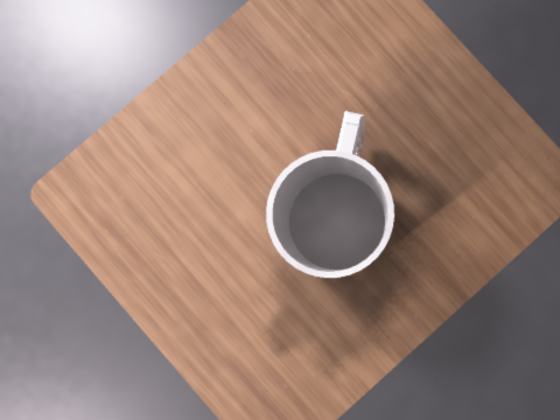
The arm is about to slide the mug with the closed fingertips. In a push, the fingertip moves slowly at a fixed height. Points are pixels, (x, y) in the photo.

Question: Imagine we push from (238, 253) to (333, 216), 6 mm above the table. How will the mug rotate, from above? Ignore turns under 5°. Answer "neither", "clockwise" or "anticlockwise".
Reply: neither
